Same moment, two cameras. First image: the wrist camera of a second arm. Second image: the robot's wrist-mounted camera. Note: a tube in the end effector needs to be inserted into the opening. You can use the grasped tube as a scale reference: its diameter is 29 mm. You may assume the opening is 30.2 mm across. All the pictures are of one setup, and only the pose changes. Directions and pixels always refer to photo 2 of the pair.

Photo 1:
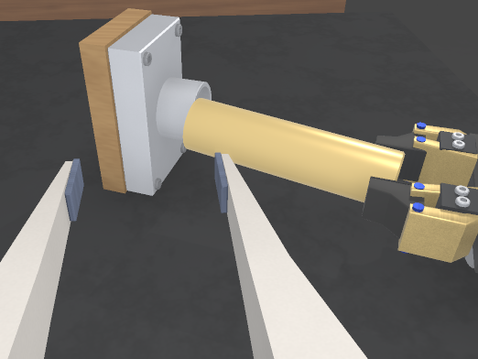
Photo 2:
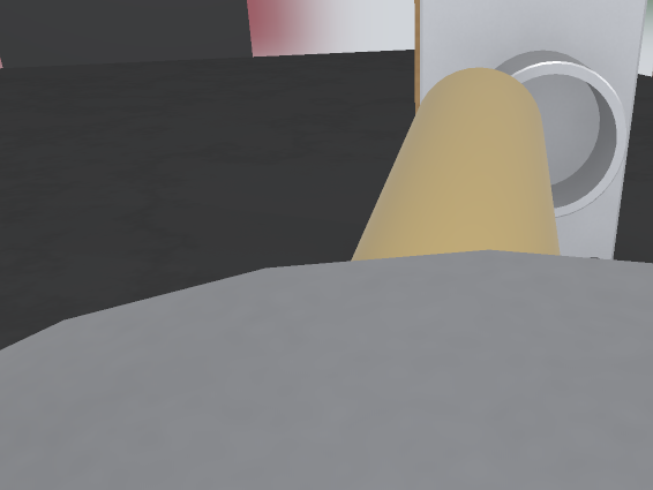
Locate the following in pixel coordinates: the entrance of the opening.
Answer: (550, 144)
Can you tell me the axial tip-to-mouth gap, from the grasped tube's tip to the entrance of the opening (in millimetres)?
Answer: 1.8 mm

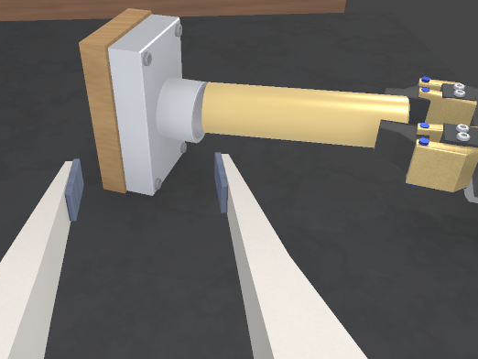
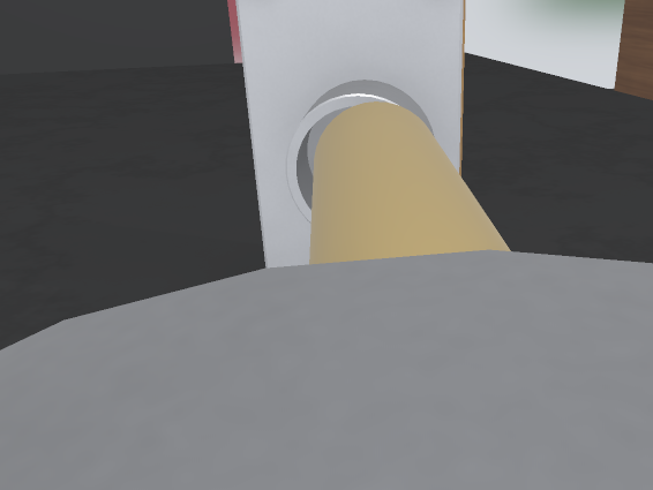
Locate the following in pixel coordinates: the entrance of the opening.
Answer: (361, 173)
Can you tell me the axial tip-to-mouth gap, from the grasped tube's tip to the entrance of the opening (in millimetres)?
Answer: 1.9 mm
